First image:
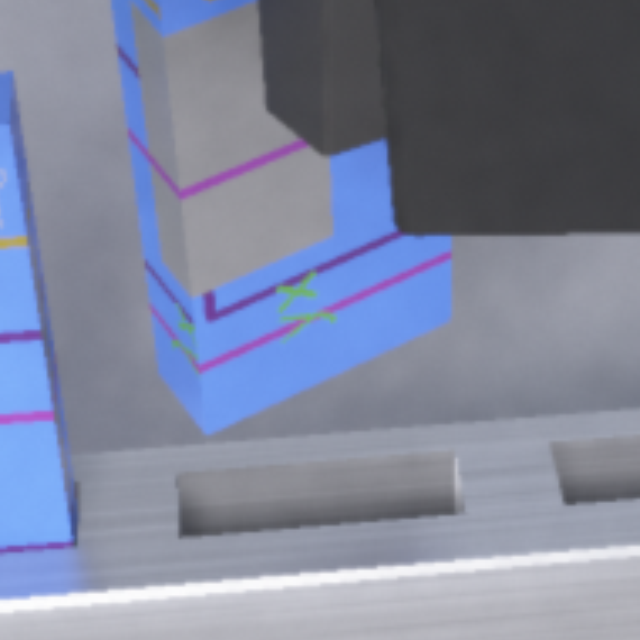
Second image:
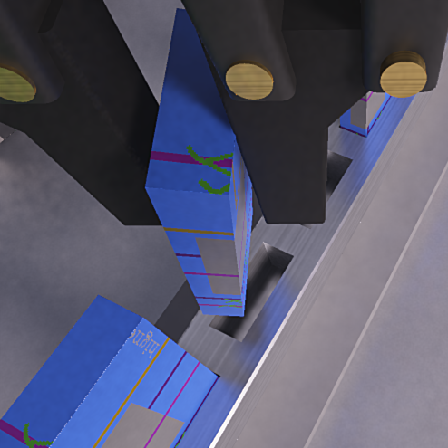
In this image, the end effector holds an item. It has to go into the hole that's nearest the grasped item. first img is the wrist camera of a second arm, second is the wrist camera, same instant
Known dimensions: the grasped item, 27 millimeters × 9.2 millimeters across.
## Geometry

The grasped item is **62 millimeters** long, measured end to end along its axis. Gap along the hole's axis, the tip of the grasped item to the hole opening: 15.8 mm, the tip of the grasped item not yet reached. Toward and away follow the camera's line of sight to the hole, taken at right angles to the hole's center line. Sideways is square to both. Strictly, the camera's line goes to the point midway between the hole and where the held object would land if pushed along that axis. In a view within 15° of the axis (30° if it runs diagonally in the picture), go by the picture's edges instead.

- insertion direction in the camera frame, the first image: [0.00, 0.79, 0.61]
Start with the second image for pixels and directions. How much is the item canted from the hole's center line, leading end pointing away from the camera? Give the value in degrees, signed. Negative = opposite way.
10
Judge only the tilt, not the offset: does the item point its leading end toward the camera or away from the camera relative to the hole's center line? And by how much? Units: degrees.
away, 10°
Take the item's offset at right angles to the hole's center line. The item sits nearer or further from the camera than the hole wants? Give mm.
Further, 2.4 mm.
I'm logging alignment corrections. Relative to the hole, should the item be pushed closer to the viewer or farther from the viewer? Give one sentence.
It should be pushed closer to the viewer.
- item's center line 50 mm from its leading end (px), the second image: (209, 148)
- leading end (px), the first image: (306, 346)
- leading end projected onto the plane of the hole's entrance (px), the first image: (314, 474)
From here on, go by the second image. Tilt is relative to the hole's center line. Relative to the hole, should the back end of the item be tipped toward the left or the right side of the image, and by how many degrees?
Toward the left side, 7 degrees
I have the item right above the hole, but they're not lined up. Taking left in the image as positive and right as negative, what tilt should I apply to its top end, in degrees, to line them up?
7°
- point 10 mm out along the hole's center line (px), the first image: (314, 413)
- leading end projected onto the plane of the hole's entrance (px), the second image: (242, 286)
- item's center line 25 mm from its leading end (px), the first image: (295, 155)
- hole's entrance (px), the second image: (252, 289)
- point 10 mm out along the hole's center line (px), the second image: (245, 275)
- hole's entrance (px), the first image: (319, 493)
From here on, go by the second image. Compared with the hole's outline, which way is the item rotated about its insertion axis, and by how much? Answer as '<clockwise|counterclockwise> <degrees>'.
counterclockwise 27
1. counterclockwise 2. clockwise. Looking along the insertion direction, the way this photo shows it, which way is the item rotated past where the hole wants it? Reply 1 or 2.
1
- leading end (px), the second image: (228, 261)
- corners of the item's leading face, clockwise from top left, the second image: (215, 210), (252, 213), (243, 316), (203, 314)
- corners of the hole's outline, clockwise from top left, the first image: (177, 473), (454, 450), (466, 513), (179, 538)
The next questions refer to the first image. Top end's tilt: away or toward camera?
toward
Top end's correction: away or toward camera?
away
